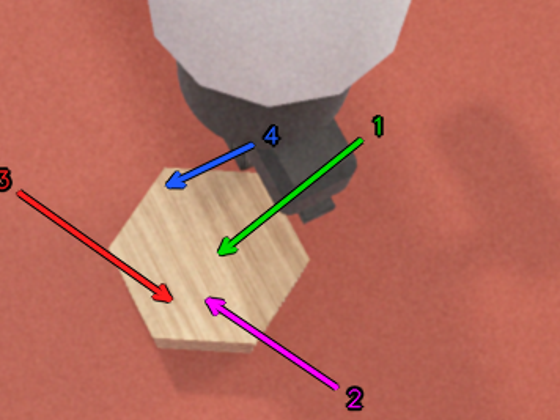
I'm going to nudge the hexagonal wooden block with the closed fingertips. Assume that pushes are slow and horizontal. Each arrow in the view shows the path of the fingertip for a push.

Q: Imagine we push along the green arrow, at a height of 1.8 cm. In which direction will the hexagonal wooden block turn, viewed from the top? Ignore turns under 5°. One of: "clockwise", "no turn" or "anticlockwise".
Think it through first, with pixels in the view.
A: The push goes from [360, 140] to [220, 252].
In the view, it goes mostly left.
The center of mass is at [208, 263].
The push's line passes through the center of mass.
Pushing left, through the center of mass, slides it with almost no turn.
Answer: no turn
